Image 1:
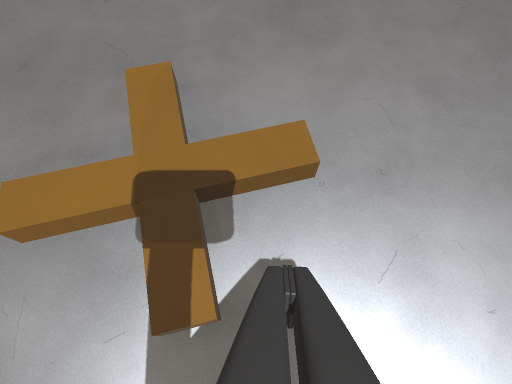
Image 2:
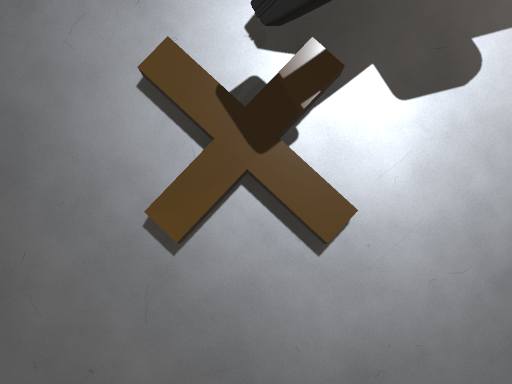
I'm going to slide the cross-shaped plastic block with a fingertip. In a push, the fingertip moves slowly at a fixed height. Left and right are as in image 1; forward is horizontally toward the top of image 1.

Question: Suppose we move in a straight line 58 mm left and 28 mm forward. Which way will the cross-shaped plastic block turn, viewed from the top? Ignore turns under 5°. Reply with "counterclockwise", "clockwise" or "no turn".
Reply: clockwise
